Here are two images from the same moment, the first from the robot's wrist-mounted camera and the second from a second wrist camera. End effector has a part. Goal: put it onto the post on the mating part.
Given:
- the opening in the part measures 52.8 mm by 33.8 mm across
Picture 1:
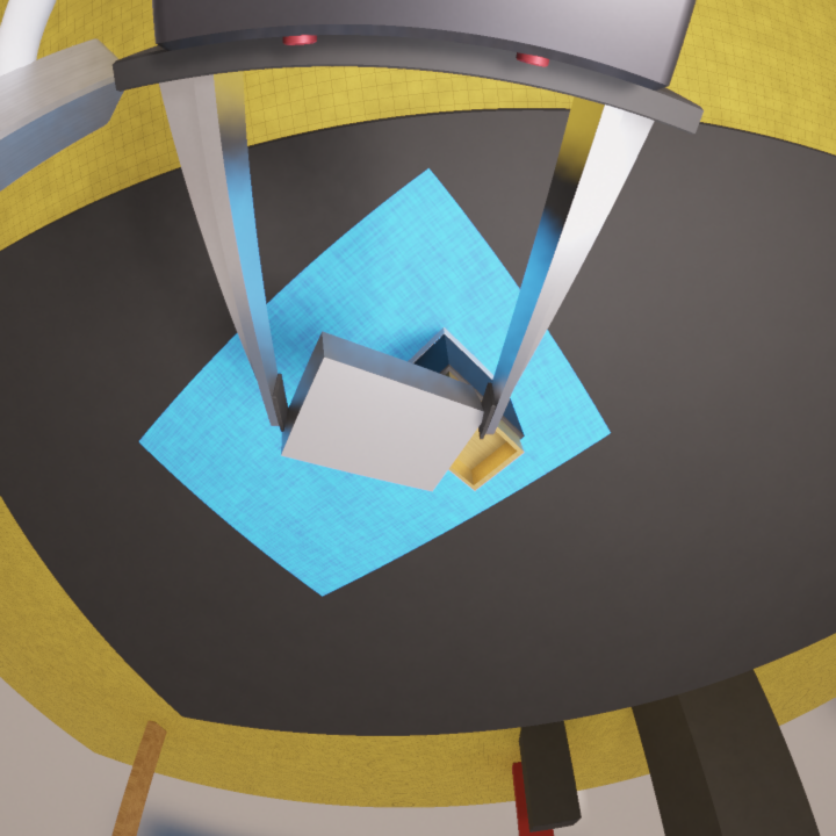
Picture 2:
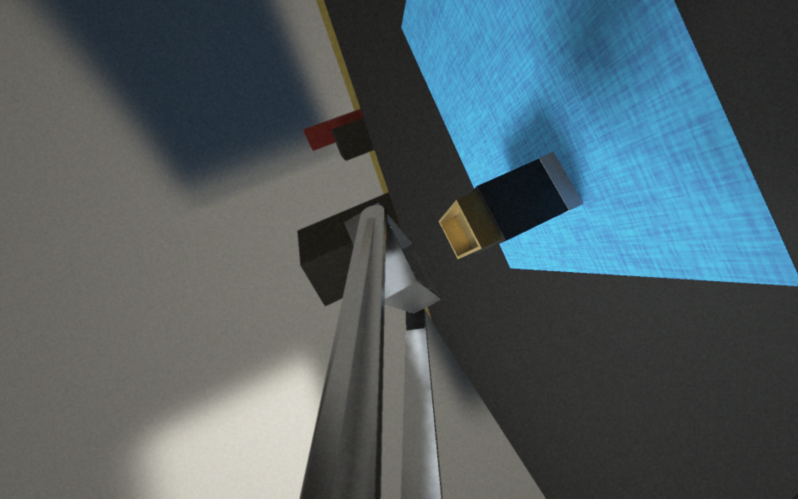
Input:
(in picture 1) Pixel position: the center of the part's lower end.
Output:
(377, 403)

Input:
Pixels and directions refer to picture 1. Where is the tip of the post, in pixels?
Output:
(463, 441)

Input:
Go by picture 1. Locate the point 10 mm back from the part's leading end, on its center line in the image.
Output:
(382, 421)

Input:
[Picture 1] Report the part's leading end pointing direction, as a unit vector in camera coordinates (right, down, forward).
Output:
[-0.23, -0.60, 0.76]

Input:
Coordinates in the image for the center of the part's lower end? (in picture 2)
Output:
(414, 257)

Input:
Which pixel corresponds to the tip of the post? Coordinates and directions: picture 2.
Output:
(457, 232)

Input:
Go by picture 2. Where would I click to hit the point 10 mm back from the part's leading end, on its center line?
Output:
(395, 267)

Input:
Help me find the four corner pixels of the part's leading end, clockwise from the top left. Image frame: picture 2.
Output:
(378, 202), (412, 242), (441, 299), (417, 280)

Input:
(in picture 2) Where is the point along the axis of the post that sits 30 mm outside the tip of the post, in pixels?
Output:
(417, 251)

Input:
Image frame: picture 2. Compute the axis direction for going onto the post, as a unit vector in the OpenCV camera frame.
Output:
[0.90, -0.41, 0.16]

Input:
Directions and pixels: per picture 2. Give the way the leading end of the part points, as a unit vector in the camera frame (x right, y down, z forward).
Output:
[0.87, -0.49, -0.09]

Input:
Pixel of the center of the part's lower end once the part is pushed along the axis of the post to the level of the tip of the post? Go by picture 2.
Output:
(492, 220)

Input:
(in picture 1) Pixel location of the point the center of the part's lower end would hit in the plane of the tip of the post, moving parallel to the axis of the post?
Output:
(386, 357)

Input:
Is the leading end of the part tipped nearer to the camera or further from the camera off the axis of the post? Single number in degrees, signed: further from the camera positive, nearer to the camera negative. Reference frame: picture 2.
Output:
-15

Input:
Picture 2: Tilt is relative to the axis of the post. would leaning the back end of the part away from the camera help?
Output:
no

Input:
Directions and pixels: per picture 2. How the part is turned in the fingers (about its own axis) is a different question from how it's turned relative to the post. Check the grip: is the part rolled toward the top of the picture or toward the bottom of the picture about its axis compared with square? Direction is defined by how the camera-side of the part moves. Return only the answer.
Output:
Down

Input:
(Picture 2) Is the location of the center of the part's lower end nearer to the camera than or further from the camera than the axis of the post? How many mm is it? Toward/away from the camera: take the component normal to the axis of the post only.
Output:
54.4 mm nearer

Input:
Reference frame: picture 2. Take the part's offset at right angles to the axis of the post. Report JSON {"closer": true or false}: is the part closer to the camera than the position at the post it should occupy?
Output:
{"closer": true}

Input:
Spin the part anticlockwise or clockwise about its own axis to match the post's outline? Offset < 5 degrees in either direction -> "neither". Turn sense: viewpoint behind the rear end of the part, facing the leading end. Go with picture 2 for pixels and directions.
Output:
Clockwise

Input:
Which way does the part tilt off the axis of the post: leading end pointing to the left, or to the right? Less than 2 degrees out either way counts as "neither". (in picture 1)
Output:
Left

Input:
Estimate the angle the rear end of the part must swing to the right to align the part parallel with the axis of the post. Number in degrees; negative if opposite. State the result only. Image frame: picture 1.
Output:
-13

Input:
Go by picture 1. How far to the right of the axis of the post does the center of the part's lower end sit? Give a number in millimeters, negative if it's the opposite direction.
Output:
-33.5

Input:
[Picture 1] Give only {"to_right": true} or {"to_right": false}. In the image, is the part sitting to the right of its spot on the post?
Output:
{"to_right": false}
